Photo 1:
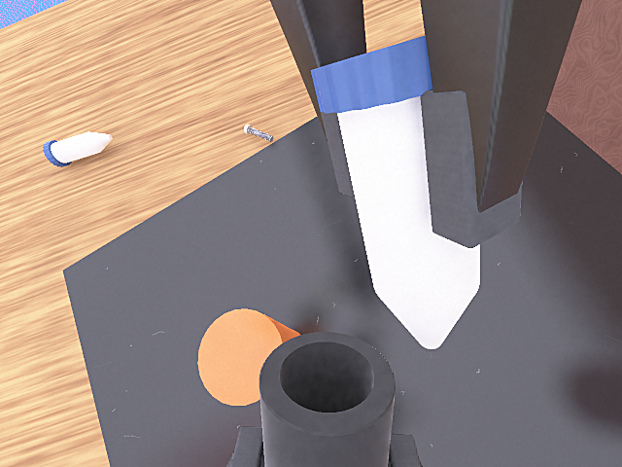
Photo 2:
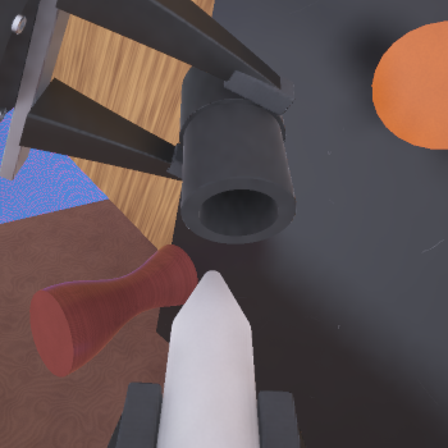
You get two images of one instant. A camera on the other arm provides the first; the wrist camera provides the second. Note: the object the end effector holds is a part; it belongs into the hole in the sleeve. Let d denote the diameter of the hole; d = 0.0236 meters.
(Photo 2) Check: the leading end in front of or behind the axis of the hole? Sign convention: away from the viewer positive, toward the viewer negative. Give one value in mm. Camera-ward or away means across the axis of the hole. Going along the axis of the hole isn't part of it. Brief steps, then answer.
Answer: Photo 2: leading end at [212, 276], hole at [238, 214]
Photo 1: leading end at [430, 340], hole at [326, 372]
Let g be the gap along the axis, d the offset away from photo 2's camera, and s the offset to the right in photo 2
s ≈ -9.0 mm
In photo 2 it looks 19.5 mm out along the axis: 0.82 g + 0.57 d + 0.03 s = 19.5
In photo 1 it looks 26.5 mm across the axis (right is positive): 0.86 d - 0.52 s = 26.5
Solving: g = 6.5 mm, d = 25.4 mm
Answer: 25.4
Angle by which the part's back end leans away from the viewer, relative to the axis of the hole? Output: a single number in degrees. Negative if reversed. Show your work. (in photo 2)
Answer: If it were straight, the part would be seen about 64° from end-on
It's seen about 46° from end-on
Its back end leans 64 - 46 = 18° toward the viewer, so its leading end points away from the viewer
Answer: -18
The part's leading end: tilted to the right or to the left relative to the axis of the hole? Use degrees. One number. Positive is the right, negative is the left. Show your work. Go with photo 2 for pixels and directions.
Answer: Leading end at [212, 276]
30 mm back along its center line: [210, 364]
If it were straight, that would be at [215, 380]
The difference has a component of 3.5 px to the left
At about 3.74 px/mm, that's 3.5 / 3.74 = 0.9 mm
Its back end leans asin(0.9 / 30) = 2° that way, so its leading end points to the right
Answer: 2
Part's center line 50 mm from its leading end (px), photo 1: [408, 149]
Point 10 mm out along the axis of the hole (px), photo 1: [326, 338]
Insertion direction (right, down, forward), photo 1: [0.01, 0.95, 0.31]
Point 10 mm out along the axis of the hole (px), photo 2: [241, 244]
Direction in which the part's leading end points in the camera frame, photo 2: [0.07, -0.46, 0.88]
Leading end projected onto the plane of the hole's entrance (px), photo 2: [212, 258]
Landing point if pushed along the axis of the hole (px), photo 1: [427, 360]
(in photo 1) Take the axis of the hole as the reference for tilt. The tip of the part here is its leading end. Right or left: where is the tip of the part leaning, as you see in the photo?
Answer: right
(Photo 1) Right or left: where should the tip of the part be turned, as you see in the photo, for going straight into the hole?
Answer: left
